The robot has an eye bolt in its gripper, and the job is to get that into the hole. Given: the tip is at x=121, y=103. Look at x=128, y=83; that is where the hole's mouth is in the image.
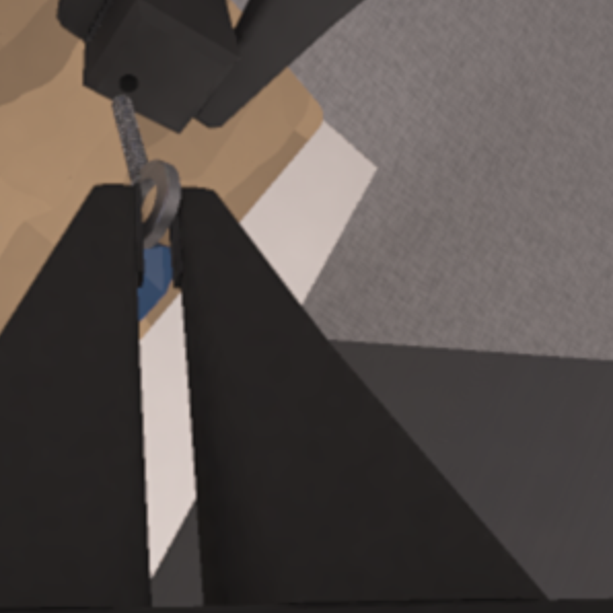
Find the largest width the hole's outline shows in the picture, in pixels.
21 px
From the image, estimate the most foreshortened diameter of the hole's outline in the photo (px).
18 px
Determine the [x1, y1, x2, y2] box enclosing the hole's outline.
[118, 74, 139, 92]
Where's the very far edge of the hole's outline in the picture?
x=128, y=92
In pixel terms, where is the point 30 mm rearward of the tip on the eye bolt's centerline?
x=148, y=205
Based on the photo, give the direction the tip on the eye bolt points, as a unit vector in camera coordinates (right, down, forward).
[-0.19, -0.72, 0.67]
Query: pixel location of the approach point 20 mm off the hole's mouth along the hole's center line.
x=130, y=144
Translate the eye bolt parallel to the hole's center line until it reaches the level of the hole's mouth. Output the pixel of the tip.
x=120, y=77
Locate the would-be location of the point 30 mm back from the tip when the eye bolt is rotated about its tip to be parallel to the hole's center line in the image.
x=123, y=210
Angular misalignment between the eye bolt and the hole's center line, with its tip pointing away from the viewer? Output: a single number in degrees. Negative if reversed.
1
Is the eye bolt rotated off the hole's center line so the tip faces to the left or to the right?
left
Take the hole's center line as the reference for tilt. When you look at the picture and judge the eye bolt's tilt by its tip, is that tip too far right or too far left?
The tip is too far left.
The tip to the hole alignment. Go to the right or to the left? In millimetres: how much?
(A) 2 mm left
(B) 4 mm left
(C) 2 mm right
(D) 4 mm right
C
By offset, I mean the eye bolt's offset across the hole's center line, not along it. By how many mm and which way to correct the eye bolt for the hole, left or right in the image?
2 mm right
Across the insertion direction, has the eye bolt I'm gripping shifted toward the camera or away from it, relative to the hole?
It has shifted toward the camera.
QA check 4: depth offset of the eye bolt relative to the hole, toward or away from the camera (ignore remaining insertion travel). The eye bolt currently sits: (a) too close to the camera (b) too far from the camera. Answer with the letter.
a
